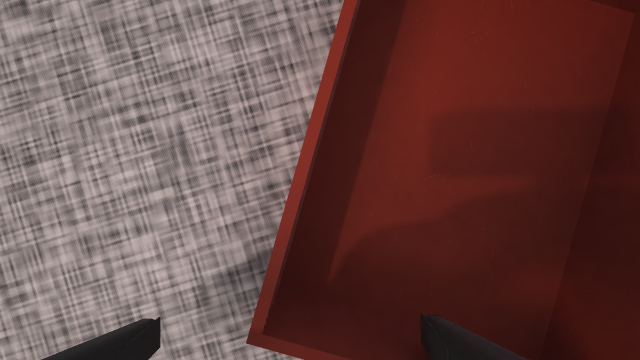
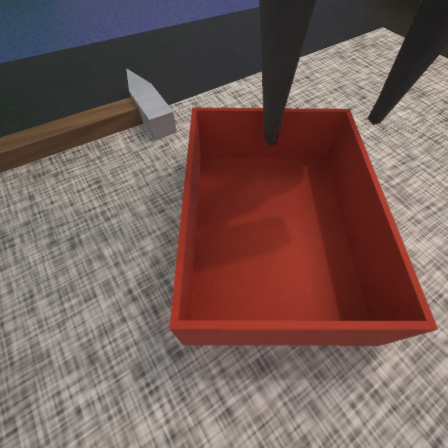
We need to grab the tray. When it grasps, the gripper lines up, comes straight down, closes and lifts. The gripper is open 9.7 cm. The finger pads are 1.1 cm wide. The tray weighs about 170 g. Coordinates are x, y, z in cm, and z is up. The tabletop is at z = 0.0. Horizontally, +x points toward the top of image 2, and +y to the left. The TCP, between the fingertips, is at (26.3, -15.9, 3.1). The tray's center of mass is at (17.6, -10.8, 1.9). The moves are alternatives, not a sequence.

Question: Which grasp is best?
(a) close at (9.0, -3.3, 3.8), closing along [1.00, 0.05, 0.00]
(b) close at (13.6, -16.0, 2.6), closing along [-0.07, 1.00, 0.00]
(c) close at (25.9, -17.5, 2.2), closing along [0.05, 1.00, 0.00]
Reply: (b)

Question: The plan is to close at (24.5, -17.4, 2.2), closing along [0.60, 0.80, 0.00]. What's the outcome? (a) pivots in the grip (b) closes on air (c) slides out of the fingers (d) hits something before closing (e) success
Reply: c

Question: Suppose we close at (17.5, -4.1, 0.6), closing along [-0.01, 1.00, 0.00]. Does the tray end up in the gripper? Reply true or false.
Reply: true

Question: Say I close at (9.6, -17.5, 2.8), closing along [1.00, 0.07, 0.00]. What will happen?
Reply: A finger hits the tray on the way in.

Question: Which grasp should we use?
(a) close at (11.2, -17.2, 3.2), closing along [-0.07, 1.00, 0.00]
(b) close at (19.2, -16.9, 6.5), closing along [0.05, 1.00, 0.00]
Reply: (a)

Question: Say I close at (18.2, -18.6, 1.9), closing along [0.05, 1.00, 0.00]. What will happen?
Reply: It's held firmly, and lifts cleanly.

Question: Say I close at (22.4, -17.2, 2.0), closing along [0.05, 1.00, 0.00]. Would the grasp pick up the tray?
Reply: Yes

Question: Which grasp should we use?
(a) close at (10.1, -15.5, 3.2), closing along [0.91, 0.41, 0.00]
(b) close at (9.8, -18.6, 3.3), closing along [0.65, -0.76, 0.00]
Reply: (a)
